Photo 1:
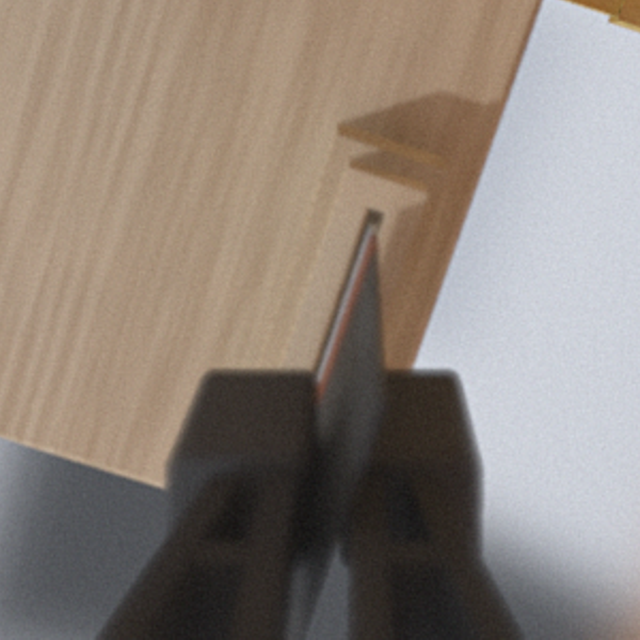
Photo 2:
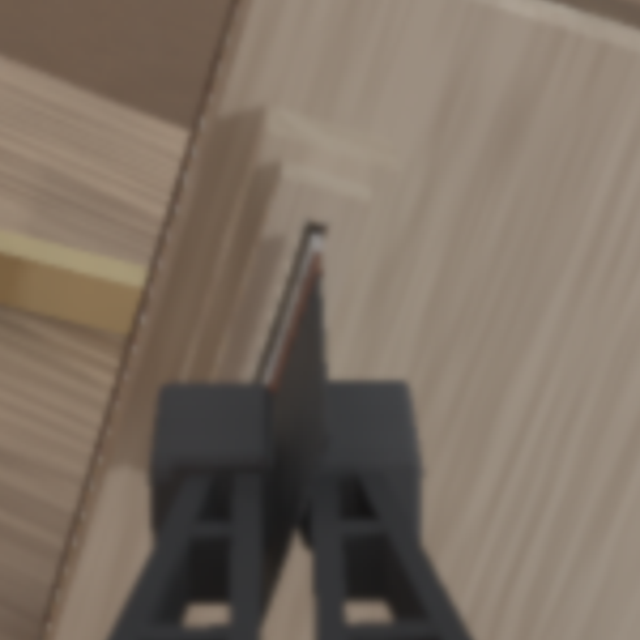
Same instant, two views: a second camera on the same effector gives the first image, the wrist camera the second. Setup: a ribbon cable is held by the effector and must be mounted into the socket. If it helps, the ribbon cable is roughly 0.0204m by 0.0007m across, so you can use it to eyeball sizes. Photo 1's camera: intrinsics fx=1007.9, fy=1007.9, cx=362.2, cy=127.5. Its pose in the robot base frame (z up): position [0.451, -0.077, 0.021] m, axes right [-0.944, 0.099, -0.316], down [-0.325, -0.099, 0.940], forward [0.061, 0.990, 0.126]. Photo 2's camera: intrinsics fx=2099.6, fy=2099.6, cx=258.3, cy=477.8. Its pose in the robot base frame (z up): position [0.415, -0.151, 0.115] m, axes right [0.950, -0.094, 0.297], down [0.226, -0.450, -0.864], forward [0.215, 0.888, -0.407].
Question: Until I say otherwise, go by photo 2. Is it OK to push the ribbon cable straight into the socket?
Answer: Yes. It's lined up and straight, so guide it straight in.
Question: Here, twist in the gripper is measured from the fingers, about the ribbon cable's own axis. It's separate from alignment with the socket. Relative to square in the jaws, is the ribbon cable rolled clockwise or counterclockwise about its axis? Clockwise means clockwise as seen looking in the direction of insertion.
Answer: Clockwise
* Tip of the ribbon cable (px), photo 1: [340, 323]
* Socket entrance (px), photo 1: [342, 312]
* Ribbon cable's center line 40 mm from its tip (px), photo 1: [325, 551]
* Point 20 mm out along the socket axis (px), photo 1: [337, 392]
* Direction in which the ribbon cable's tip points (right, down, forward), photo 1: [0.00, -0.13, 0.99]
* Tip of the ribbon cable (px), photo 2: [280, 341]
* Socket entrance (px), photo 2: [278, 335]
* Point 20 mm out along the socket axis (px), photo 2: [279, 426]
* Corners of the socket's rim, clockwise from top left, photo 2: [306, 221], [325, 226], [251, 443], [233, 438]
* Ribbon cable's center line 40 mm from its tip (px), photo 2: [282, 551]
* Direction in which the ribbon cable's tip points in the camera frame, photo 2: [0.01, -0.43, 0.91]
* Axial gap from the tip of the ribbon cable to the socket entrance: 2.3 mm
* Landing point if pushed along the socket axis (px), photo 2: [280, 332]
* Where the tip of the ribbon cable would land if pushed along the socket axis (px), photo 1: [340, 315]
